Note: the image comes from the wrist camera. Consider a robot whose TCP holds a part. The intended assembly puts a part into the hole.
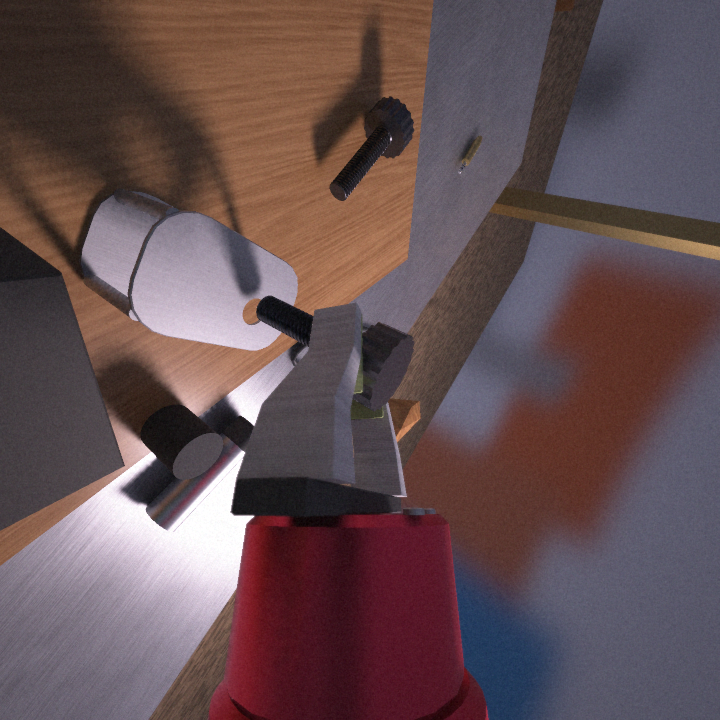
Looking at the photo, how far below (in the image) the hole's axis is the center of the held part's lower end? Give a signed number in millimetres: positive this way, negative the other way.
-3.7

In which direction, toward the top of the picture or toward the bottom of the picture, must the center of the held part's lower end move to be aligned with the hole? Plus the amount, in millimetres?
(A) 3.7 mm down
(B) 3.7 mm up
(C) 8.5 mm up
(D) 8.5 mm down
A

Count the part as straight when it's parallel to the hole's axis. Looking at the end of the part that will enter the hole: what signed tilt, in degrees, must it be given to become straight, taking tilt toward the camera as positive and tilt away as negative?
-3°

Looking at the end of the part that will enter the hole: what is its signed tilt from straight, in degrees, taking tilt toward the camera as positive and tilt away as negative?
3°

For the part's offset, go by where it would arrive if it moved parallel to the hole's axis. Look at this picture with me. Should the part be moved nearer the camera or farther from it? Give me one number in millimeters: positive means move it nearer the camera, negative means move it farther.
-1.3 mm

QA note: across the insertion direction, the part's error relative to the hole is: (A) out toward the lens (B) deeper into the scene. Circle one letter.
A

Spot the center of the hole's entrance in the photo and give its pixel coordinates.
(254, 311)

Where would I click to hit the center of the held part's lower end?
(266, 308)

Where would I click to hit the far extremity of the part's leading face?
(274, 312)

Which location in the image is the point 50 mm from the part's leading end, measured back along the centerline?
(363, 358)

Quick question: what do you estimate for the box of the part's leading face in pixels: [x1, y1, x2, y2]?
[255, 295, 276, 321]

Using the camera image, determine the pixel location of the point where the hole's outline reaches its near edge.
(244, 306)

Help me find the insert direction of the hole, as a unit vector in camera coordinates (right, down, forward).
[-0.80, -0.41, 0.43]

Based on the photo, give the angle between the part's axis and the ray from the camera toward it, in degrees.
48°

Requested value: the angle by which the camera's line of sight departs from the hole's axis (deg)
44°

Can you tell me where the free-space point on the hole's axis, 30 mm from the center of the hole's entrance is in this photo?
(304, 338)

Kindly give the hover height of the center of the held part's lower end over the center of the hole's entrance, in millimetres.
6.4 mm

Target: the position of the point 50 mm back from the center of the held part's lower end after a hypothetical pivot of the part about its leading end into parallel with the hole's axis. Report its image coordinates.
(362, 356)

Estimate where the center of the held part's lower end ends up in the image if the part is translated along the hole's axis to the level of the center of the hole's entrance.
(256, 303)
